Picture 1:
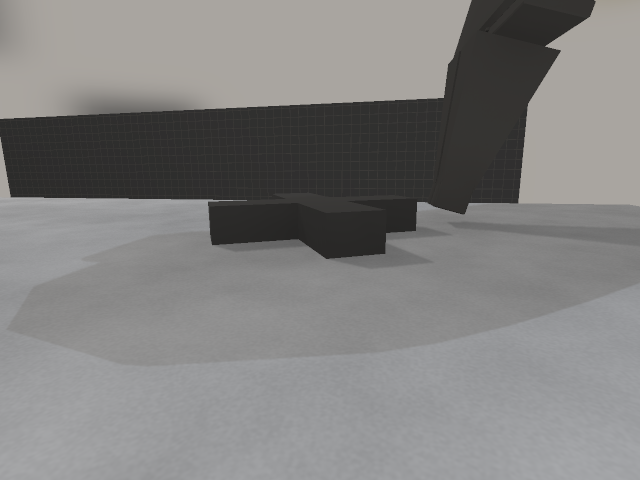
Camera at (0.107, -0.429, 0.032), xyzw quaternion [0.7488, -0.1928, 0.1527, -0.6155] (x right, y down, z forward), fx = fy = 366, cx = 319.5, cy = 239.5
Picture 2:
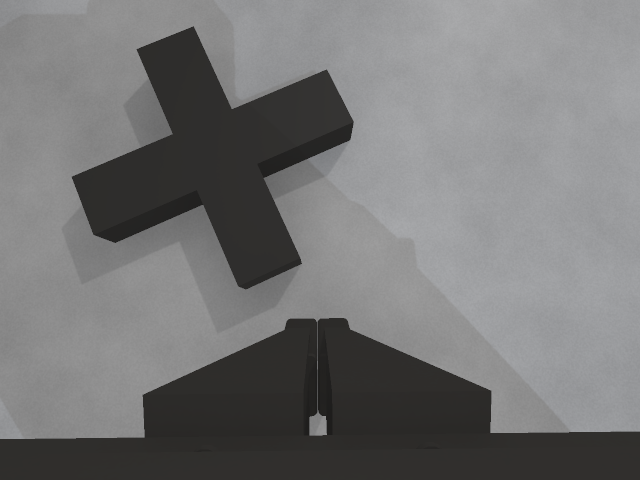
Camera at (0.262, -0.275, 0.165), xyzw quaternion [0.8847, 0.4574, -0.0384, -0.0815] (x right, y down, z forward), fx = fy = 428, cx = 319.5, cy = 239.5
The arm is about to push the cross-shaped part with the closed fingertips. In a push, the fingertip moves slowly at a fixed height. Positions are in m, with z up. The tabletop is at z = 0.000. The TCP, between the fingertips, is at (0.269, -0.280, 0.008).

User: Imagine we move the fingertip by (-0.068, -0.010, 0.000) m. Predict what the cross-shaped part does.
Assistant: It slides, and turns clockwise by about 30° (seen from above).

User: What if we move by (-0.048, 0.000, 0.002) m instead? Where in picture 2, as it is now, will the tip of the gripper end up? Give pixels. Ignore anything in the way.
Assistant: (241, 233)

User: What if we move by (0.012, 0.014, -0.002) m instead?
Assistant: (367, 347)
